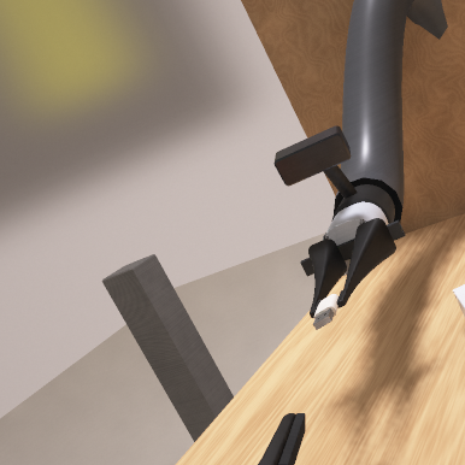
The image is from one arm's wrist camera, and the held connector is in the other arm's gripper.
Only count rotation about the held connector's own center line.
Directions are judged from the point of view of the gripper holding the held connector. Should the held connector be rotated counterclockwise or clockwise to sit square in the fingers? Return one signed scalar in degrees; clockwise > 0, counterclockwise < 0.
-8.9

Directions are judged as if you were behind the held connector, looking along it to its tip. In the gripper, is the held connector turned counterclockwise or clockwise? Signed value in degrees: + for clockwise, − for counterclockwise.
+8.9
